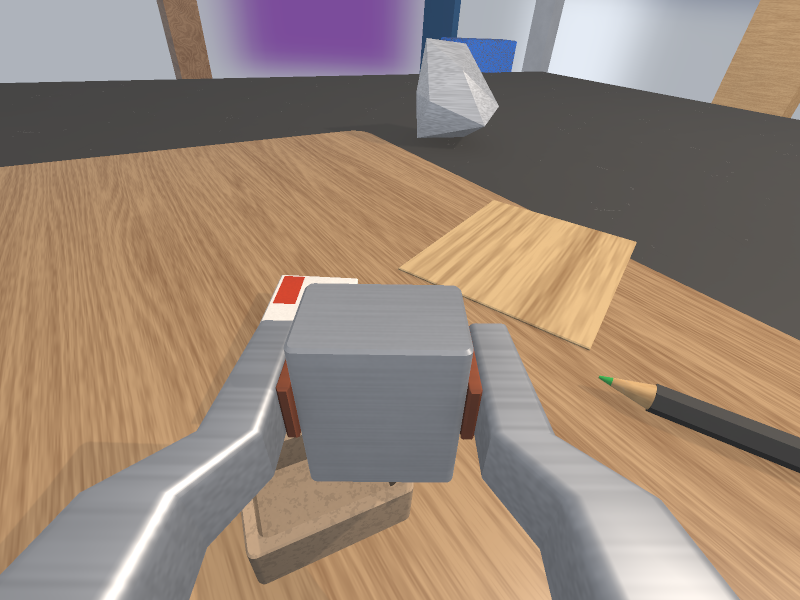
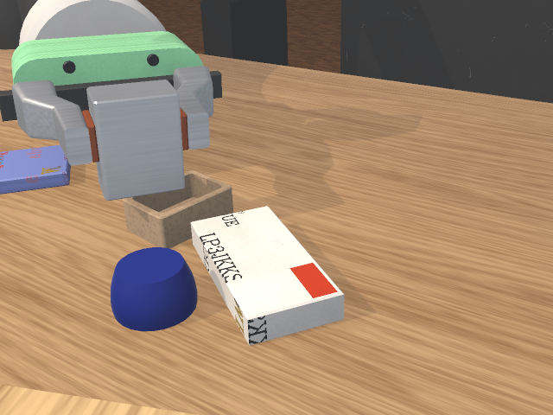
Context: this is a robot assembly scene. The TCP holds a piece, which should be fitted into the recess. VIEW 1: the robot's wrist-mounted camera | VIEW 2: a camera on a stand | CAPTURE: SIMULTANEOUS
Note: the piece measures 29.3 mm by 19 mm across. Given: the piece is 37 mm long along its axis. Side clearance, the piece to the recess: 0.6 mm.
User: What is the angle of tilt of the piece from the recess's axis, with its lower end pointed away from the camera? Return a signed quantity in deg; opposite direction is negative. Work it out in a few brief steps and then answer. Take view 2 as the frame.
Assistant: Lower end at (141, 185)
30 mm back along its center line: (134, 108)
If it were straight, that would be at (130, 108)
The difference has a component of 0.4 px toward the camera
At about 0.86 px/mm, that's 0.4 / 0.86 = 0.5 mm
Its top leans asin(0.5 / 30) = 1° that way, so its lower end points away from the camera
Answer: 1
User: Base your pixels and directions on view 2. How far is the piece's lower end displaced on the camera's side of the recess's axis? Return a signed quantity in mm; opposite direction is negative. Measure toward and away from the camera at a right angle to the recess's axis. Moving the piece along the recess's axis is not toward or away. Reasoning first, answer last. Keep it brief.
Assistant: View 2: lower end at (141, 185), recess at (177, 192)
View 1: lower end at (383, 442), recess at (322, 467)
Let g be the gap along the axis, d the offset away from view 2's camera, and s the offset to the right in view 2
s ≈ -13.2 mm
In view 2 it looks 4.1 mm out along the axis: 0.9 g + 0.43 d + 0.01 s = 4.1
In view 1 it looks 2.4 mm out along the axis: 0.51 g - 0.78 d + 0.36 s = 2.4
Solving: g = 6.9 mm, d = -4.6 mm
Answer: 4.6
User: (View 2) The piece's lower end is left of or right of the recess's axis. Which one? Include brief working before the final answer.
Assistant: Lower end at (141, 185), recess at (177, 192)
Gap along the axis ≈ 6.9 mm
Pushed straight in, it lands at (143, 201)
Its miss has a component of 34.7 px left
Scale that way ≈ 2.64 px/mm
Offset = 34.7 / 2.64 = 13.1 mm
Answer: left
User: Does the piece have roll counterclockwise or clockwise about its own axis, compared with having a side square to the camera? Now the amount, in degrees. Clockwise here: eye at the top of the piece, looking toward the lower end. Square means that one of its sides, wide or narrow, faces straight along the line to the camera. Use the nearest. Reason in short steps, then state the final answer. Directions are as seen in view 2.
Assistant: Across its lower end, its midline runs from (103, 190) to (178, 179)
Square to the camera, that would run from (102, 188) to (179, 181)
So it's rolled about 9° counterclockwise
Answer: counterclockwise, 9°
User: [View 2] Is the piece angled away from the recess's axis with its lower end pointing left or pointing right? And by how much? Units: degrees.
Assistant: left, 2°
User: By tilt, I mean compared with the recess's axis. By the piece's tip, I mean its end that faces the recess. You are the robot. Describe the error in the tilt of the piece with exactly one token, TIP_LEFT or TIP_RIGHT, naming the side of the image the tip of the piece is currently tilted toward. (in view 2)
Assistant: TIP_LEFT
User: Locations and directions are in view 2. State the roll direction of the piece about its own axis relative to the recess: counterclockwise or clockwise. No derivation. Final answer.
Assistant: clockwise
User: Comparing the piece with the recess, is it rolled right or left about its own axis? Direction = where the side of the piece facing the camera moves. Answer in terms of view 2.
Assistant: left
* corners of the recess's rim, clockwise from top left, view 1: (245, 453), (369, 412), (401, 482), (259, 541)
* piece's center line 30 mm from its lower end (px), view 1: (381, 342)
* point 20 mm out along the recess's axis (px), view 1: (315, 412)
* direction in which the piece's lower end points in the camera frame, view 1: [-0.02, 0.82, 0.58]
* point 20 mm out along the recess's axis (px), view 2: (172, 144)
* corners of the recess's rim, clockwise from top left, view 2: (129, 198), (191, 172), (224, 186), (162, 214)
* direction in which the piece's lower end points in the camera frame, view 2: [-0.01, 0.89, 0.46]
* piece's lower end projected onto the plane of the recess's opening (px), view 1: (382, 459)
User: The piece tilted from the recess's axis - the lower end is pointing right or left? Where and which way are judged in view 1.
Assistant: right
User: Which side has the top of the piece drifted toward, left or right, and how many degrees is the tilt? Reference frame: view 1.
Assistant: Left, 2°
